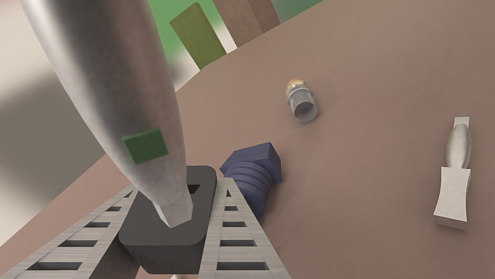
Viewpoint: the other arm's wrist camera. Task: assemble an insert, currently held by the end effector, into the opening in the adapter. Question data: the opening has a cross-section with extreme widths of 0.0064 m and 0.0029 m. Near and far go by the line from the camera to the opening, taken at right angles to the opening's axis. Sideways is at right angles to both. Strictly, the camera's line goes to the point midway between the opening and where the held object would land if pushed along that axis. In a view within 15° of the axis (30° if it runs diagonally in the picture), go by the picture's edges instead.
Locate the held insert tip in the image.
(179, 218)
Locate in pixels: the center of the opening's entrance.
(187, 189)
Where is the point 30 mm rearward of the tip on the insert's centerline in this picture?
(103, 31)
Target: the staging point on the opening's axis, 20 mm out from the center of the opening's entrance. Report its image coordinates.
(166, 124)
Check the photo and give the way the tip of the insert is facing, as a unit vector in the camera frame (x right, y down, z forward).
[0.02, 0.77, 0.64]
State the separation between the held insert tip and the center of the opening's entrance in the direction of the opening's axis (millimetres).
9 mm
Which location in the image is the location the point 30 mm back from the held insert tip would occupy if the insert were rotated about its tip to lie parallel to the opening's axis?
(103, 31)
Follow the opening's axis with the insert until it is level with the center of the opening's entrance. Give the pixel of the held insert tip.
(189, 242)
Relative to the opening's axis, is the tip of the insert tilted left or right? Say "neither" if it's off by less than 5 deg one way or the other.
neither
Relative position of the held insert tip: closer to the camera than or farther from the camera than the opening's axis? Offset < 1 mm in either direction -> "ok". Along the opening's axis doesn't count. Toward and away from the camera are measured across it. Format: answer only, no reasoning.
Closer
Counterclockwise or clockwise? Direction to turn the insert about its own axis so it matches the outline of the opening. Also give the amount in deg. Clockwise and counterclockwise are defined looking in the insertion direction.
Clockwise, 28 deg
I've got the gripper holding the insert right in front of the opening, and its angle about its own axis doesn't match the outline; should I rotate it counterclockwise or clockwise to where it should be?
Rotate it 28° clockwise.
